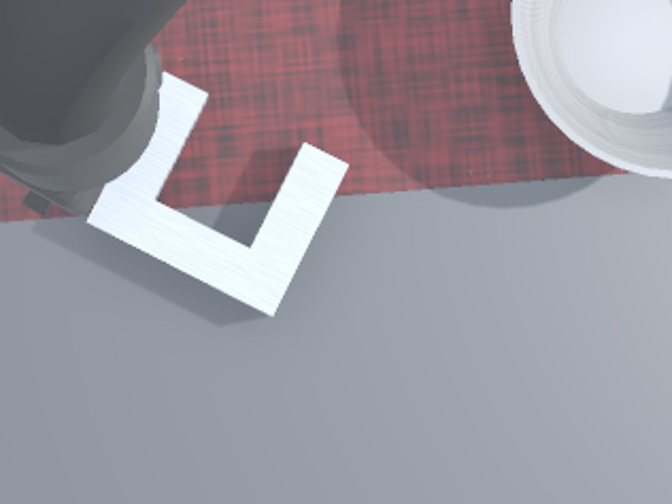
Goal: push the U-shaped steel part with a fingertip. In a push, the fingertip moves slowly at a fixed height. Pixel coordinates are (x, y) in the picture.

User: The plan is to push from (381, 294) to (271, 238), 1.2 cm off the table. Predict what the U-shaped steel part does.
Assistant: It slides along with almost no turn.
